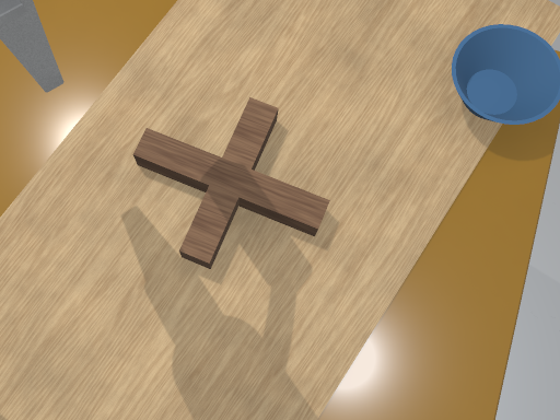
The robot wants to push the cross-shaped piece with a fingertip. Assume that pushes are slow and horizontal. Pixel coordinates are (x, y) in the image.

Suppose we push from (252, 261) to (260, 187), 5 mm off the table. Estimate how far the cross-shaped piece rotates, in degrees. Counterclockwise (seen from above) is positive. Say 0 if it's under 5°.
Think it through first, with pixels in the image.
In the image, it goes mostly up.
The center of mass is at (230, 182).
The push's line passes right of the center of mass.
Pushing up, right of the center of mass, turns it counterclockwise.
Answer: 18
